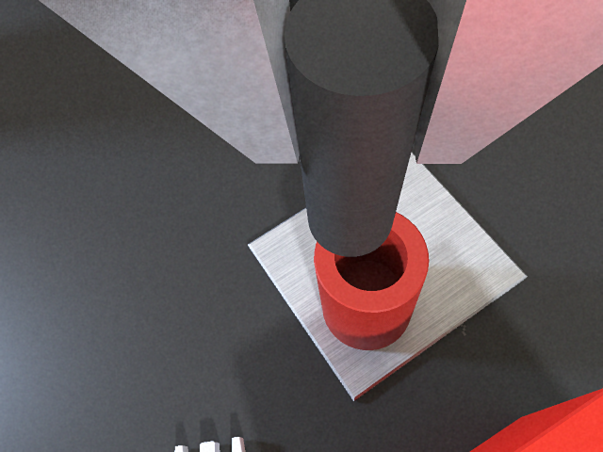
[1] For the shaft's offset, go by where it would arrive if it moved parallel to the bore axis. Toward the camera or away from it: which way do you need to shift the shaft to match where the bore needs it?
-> Away

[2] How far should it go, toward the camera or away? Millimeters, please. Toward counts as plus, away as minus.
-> -3 mm

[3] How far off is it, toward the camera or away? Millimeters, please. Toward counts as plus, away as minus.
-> +3 mm

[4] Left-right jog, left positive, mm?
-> -5 mm

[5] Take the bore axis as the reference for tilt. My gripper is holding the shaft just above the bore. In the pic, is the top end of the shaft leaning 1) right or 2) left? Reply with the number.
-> 1

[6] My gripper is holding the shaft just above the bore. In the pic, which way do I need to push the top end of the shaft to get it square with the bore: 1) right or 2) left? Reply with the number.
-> 2

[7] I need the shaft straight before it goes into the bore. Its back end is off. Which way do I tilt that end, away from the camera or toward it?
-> Away from the camera.

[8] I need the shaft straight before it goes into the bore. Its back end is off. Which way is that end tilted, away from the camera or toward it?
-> Toward the camera.

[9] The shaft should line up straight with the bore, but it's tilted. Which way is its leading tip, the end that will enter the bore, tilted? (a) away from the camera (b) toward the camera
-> a
